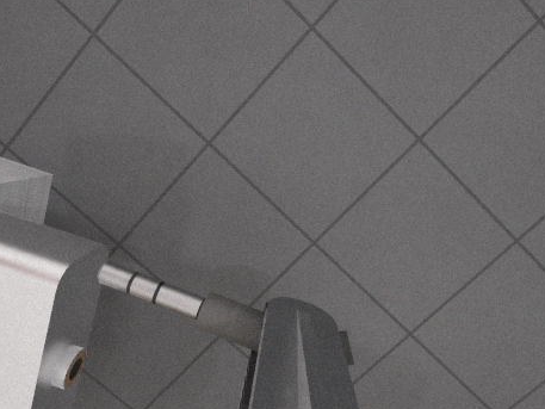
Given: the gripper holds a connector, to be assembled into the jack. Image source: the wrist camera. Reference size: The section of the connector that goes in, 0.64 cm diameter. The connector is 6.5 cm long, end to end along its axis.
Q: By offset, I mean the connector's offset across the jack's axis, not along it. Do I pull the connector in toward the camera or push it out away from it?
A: Push it out away from the camera, 18.3 mm.

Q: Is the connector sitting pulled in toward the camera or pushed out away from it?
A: Pulled in toward the camera, 18.3 mm.

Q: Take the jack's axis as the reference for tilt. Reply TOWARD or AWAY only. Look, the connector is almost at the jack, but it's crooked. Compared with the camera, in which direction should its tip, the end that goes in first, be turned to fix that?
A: TOWARD

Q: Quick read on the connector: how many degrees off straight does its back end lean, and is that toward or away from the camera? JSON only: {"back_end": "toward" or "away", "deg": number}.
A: {"back_end": "toward", "deg": 4}

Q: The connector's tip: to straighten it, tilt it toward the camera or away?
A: Toward, by 4°.

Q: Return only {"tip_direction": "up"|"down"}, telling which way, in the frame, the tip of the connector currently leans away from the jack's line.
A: {"tip_direction": "up"}

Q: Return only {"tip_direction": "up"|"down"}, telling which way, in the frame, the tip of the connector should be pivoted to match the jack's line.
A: {"tip_direction": "down"}

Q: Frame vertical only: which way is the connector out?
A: Toward the top

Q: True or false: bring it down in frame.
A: True
